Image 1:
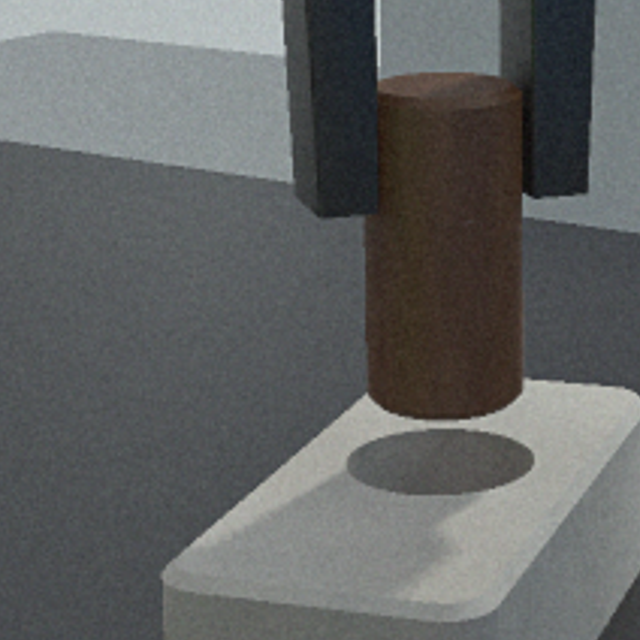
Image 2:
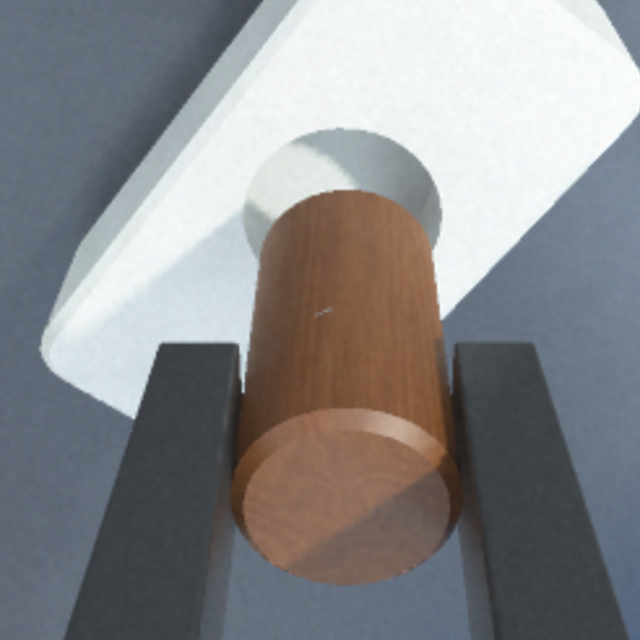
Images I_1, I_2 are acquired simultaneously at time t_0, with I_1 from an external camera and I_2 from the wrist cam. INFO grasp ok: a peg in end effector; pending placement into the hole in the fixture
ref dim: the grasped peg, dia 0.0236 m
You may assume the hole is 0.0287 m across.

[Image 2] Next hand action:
It's lined up and straight, so slide it straight in.
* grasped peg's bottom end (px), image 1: [445, 398]
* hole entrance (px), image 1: [440, 460]
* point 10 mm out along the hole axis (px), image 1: [439, 397]
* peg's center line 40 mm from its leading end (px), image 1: [442, 137]
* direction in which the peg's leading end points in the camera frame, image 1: [0.00, 0.99, 0.13]
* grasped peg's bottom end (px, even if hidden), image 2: [346, 260]
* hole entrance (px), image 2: [342, 218]
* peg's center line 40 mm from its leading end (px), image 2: [346, 456]
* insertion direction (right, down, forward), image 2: [0.00, -0.48, 0.88]
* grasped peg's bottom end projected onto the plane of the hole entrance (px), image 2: [346, 224]
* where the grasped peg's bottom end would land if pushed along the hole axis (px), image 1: [446, 462]

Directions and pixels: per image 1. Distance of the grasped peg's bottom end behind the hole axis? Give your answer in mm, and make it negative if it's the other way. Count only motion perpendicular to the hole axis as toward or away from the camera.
-0.7

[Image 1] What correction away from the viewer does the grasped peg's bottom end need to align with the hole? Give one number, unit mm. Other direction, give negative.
0.7
